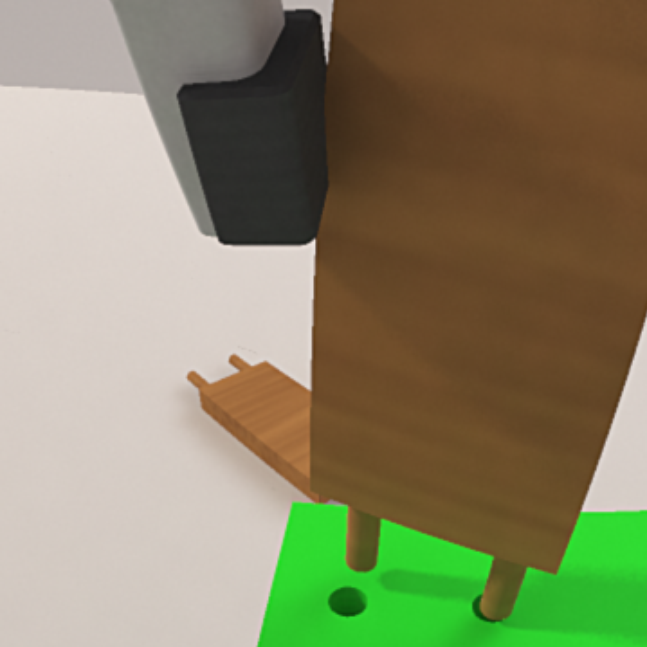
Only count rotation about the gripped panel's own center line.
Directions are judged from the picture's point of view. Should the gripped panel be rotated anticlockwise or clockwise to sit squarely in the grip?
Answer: anticlockwise
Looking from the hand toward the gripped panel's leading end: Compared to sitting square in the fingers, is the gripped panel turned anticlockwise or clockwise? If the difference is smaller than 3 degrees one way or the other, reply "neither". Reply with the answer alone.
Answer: clockwise
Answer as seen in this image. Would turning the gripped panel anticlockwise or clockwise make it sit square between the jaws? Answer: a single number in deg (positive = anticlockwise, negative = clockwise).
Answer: 18.3
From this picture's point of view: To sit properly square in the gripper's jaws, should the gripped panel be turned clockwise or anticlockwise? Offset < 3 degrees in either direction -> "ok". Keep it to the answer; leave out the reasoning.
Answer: anticlockwise
